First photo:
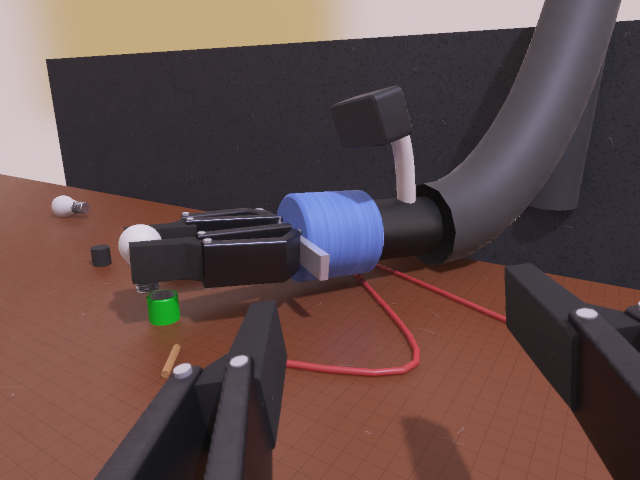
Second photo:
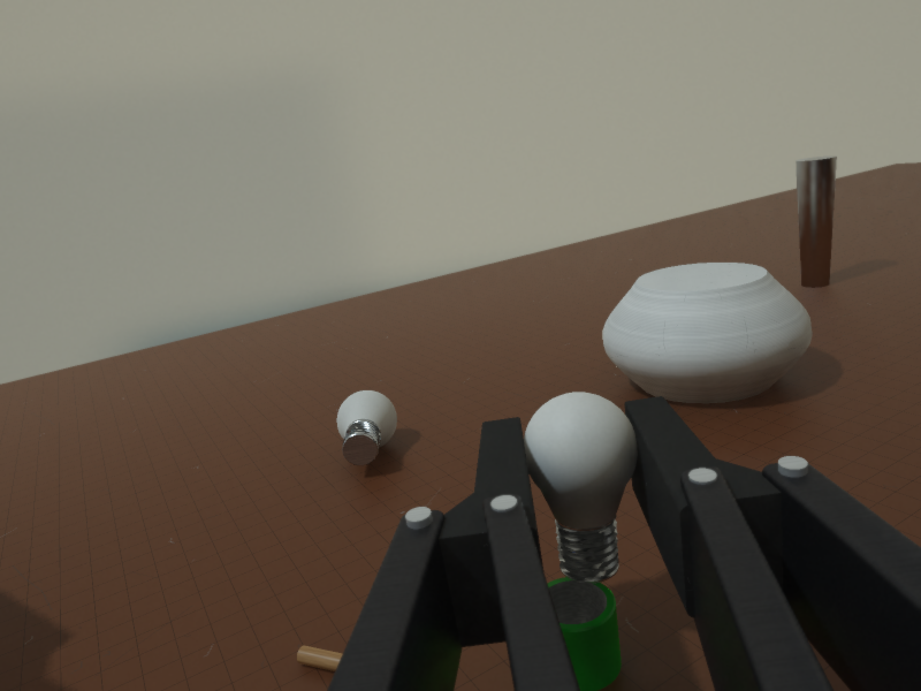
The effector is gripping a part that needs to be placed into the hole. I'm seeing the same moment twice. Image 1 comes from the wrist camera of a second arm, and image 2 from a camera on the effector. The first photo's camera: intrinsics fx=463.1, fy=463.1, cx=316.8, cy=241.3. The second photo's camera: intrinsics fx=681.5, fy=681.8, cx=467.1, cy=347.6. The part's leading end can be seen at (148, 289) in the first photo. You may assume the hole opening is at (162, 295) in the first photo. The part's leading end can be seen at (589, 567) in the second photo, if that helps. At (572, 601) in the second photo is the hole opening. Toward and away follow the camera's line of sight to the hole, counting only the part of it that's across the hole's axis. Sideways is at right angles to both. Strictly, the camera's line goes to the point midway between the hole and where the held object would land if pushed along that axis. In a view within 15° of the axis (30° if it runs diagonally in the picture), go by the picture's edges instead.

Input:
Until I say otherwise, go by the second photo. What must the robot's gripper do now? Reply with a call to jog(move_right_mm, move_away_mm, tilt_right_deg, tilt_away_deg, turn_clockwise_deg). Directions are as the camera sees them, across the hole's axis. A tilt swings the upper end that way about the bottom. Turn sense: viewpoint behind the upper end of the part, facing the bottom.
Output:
jog(-4.5, -7.8, -1, -3, 0)
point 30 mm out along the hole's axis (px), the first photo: (157, 249)
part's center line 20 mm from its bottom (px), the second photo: (582, 488)
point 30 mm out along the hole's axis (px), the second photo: (559, 481)
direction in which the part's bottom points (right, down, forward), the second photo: [0.12, 0.96, 0.24]
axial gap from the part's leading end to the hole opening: 3.0 mm
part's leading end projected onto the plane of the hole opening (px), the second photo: (590, 578)
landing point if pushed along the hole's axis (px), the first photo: (148, 294)
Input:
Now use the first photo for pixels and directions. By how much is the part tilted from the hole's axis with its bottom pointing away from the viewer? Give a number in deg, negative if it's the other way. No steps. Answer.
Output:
-1.1
